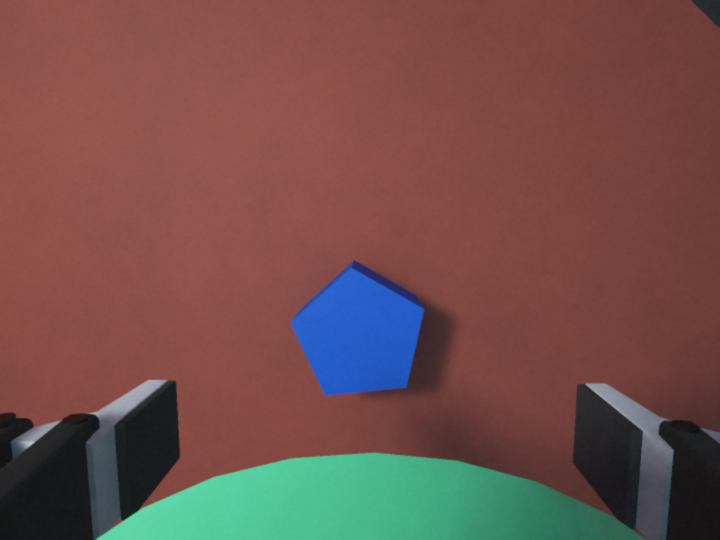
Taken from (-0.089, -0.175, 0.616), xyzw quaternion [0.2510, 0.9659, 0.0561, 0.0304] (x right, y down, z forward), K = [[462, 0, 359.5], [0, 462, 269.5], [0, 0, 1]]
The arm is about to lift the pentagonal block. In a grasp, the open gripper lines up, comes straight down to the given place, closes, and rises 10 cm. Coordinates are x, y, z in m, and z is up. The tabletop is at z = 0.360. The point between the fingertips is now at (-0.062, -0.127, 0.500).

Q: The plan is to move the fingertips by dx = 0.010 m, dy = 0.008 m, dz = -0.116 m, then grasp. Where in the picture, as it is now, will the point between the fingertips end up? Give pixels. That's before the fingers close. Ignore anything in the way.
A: (364, 343)

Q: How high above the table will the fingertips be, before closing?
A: 0.023 m

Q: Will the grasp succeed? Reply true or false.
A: true

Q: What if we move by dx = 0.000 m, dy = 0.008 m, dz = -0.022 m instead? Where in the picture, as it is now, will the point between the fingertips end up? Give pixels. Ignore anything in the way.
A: (385, 410)

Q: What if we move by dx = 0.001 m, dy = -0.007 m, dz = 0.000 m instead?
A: (359, 401)
